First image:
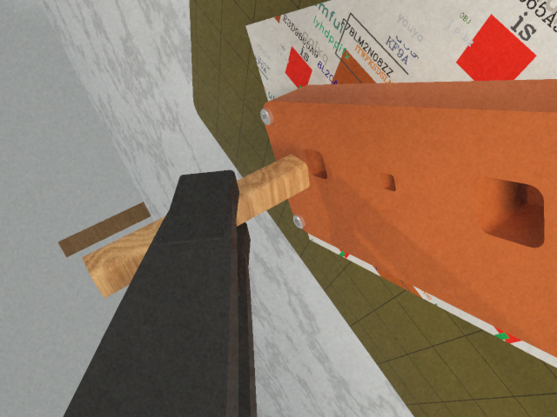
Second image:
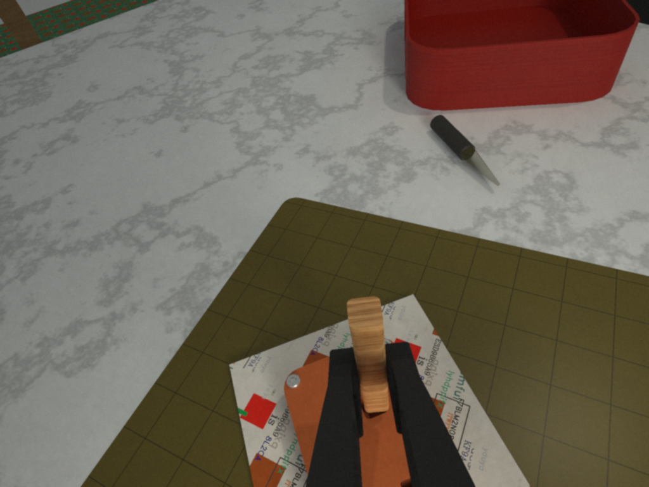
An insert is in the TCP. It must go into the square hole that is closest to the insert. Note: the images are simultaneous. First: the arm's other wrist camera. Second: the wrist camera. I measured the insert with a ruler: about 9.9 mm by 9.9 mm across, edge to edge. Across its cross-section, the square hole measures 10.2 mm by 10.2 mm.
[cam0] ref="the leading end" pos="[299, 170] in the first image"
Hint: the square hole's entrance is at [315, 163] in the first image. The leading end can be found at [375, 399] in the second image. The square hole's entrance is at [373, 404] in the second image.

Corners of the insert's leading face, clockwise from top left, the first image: [288, 152], [307, 164], [309, 189], [291, 176]
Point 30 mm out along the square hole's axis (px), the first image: [240, 203]
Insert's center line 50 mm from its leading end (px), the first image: [158, 244]
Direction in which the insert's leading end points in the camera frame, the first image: [0.81, -0.45, 0.37]
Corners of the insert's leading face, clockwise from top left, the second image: [362, 389], [386, 386], [389, 410], [365, 413]
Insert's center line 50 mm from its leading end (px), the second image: [368, 342]
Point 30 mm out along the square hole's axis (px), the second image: [368, 375]
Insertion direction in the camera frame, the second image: [0.14, 0.65, 0.75]
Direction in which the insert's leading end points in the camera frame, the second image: [0.14, 0.65, 0.75]
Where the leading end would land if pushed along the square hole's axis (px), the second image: [376, 406]
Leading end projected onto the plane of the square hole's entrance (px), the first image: [317, 161]
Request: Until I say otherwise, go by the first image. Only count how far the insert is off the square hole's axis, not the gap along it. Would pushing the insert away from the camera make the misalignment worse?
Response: No
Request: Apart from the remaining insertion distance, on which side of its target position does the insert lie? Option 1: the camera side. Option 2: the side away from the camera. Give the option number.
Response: 1
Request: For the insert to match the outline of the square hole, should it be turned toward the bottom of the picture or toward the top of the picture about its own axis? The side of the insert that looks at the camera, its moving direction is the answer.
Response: Up
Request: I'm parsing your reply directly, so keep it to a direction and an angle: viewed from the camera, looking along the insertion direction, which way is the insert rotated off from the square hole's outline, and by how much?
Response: clockwise 17°
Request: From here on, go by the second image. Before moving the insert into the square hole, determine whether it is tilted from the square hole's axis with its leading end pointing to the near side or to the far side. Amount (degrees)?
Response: 0 deg
